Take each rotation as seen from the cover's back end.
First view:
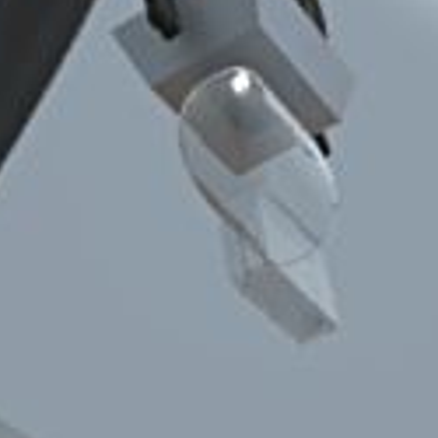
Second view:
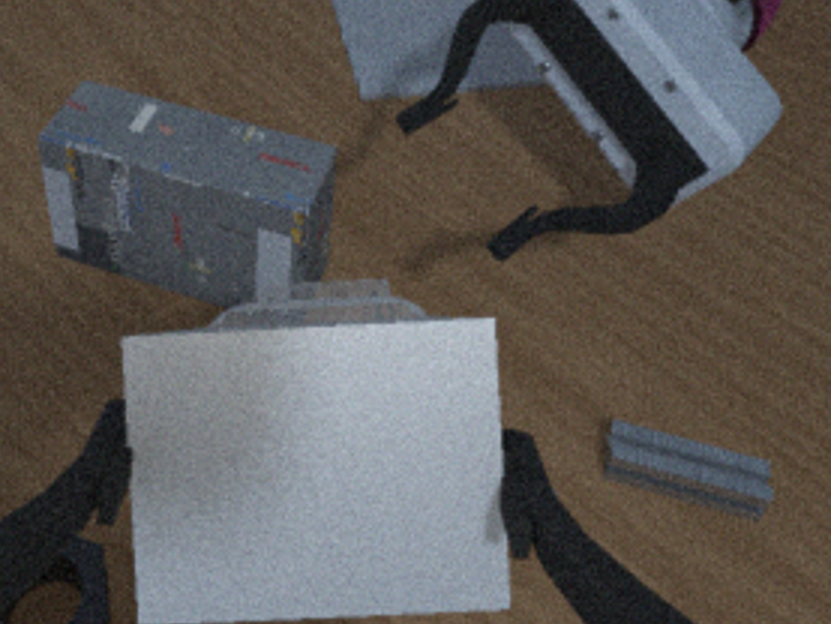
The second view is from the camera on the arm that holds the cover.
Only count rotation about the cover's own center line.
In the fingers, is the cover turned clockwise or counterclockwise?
Counterclockwise
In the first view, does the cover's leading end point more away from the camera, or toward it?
Toward
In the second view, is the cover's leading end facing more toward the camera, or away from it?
Away
